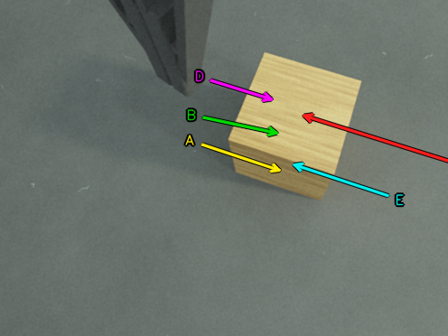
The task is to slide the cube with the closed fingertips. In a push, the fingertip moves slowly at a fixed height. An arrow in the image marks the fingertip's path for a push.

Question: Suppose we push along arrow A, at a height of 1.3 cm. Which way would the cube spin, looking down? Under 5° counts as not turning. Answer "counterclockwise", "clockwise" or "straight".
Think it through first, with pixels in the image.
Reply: The push goes from [202, 144] to [279, 170].
In the image, it goes mostly right.
The center of mass is at [293, 130]. Projected to the push's height, it's at [292, 137].
The push's line passes below the center of mass.
Pushing right, below the center of mass, turns it counterclockwise.
Answer: counterclockwise
